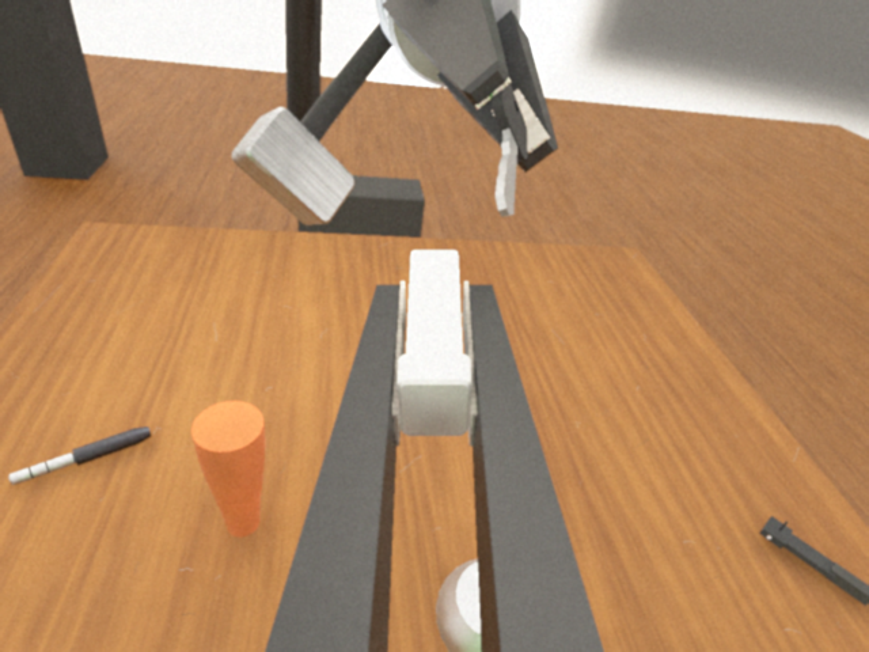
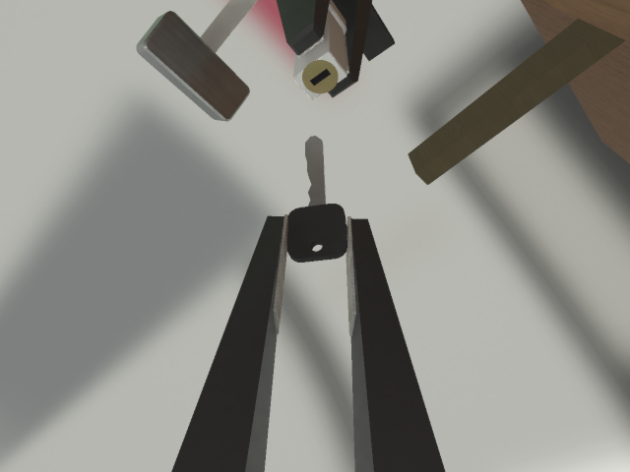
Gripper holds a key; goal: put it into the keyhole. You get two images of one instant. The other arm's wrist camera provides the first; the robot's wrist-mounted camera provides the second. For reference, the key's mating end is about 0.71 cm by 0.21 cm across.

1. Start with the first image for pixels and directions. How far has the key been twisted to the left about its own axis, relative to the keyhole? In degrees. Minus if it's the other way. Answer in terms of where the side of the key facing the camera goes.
27
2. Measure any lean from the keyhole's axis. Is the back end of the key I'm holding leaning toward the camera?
Yes.
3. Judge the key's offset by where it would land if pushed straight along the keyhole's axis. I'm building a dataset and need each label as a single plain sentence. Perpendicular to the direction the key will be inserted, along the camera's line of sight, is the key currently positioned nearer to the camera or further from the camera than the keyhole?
It is positioned nearer to the camera.
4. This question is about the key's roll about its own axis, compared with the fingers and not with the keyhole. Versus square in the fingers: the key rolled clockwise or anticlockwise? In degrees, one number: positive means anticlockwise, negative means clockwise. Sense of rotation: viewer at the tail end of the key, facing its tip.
12
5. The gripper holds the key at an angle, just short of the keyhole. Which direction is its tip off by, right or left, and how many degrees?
Left, 8 degrees
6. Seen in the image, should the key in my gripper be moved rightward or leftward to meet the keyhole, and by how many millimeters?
Leftward, 19 mm
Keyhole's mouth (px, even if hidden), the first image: (434, 275)
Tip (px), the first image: (503, 212)
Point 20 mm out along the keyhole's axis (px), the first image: (434, 229)
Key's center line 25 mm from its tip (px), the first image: (508, 155)
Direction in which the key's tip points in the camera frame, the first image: [-0.13, 0.76, -0.64]
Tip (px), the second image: (313, 137)
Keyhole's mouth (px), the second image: (320, 77)
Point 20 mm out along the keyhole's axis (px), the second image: (320, 109)
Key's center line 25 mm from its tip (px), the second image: (315, 187)
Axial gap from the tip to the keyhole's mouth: 5 mm
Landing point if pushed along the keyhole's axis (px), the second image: (313, 130)
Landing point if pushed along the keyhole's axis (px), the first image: (505, 223)
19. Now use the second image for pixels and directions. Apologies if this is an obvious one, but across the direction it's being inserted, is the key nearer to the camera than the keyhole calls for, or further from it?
further
